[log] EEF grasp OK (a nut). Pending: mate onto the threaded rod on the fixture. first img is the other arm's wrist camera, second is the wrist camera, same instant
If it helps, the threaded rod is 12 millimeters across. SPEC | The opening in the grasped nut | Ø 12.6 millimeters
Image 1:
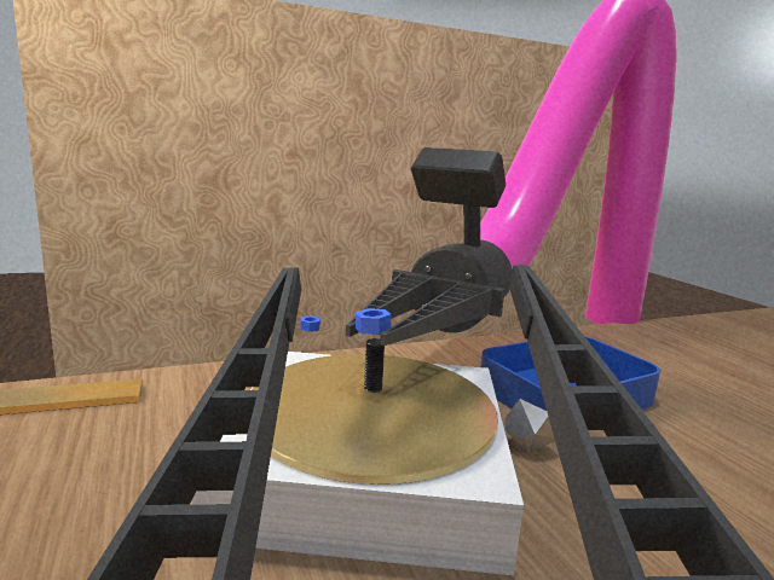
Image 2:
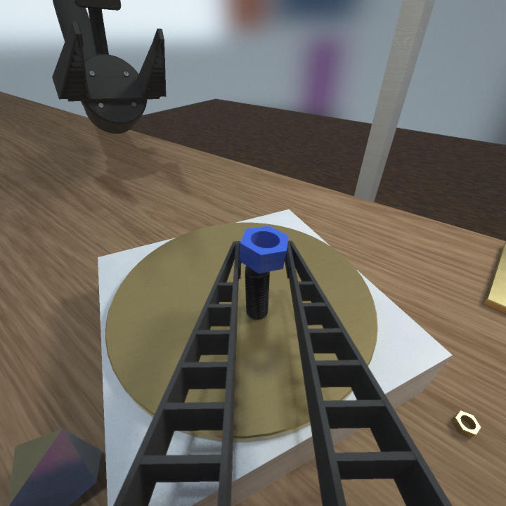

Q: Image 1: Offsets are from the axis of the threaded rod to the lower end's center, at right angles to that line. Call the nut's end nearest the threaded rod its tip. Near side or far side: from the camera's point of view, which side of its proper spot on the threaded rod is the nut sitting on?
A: Far side
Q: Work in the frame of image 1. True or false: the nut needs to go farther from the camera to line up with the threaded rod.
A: False
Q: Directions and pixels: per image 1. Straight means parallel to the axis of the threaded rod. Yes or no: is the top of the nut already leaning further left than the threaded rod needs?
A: yes
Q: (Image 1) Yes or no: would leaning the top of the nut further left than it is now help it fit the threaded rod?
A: no
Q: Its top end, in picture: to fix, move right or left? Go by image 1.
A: right
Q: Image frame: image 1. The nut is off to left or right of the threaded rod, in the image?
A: Left
